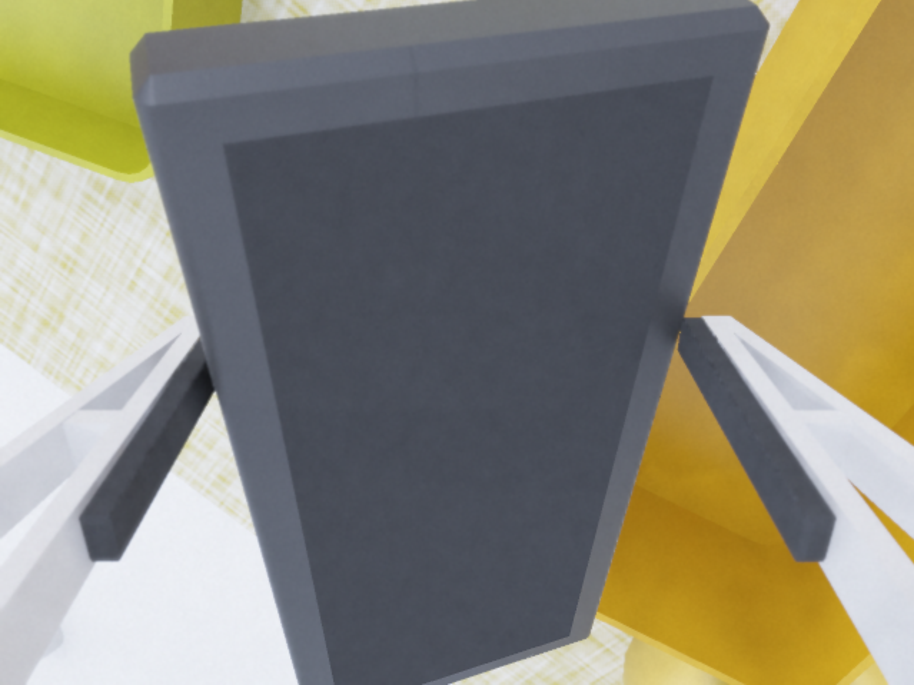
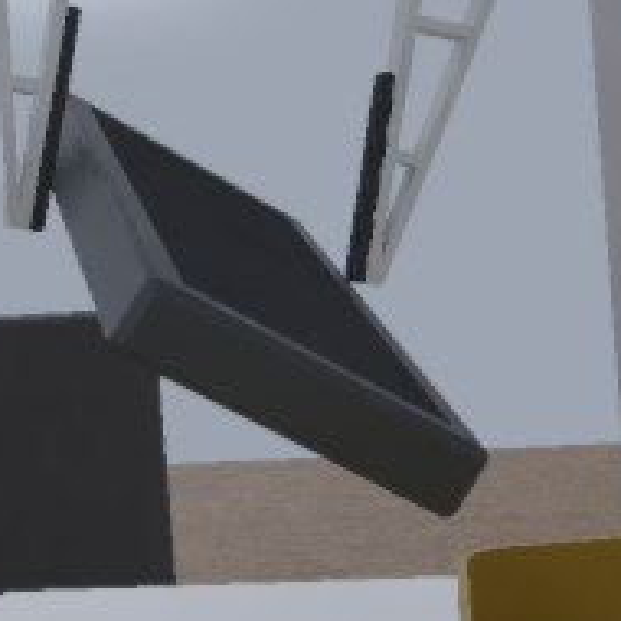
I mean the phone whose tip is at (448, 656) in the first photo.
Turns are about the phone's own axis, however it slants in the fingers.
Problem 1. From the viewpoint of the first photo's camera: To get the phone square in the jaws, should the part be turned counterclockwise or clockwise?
clockwise

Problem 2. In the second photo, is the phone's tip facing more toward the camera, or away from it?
toward

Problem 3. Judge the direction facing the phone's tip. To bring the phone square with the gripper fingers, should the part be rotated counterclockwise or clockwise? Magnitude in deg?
counterclockwise, 19°

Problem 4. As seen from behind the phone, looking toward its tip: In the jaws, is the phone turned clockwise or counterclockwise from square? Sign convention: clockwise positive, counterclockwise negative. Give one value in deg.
-19

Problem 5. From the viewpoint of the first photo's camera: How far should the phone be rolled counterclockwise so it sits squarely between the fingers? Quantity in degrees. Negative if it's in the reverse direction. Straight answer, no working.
-19
